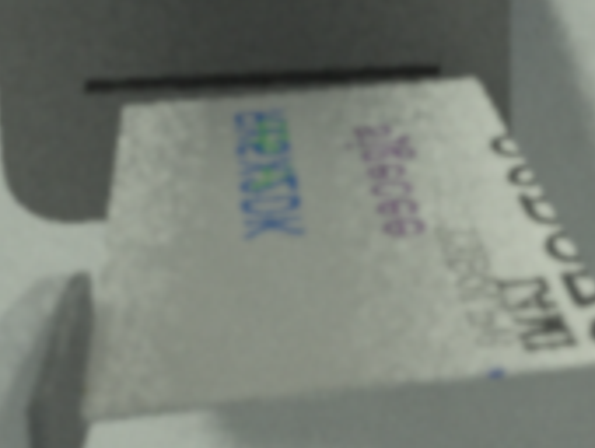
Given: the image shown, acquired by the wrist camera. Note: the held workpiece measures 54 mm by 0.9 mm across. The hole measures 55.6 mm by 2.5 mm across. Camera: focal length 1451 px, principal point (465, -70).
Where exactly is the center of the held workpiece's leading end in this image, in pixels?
(303, 94)
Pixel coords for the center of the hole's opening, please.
(264, 79)
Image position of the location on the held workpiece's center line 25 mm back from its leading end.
(316, 155)
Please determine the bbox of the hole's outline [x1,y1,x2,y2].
[83, 63, 441, 95]
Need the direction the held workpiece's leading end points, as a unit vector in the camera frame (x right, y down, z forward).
[-0.18, -0.22, 0.96]
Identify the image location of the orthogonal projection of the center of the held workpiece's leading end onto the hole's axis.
(263, 90)
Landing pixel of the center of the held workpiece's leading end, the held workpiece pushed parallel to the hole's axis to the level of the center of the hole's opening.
(303, 83)
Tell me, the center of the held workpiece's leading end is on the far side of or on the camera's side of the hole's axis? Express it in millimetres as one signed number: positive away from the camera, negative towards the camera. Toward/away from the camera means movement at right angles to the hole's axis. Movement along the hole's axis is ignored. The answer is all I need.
+0.3
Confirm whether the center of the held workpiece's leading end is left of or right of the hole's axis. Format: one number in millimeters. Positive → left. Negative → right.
-6.1
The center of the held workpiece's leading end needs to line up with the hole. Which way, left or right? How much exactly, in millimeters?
6.1 mm left
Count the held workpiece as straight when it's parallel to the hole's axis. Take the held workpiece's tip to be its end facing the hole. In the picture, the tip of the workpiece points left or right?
left
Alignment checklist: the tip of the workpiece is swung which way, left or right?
left
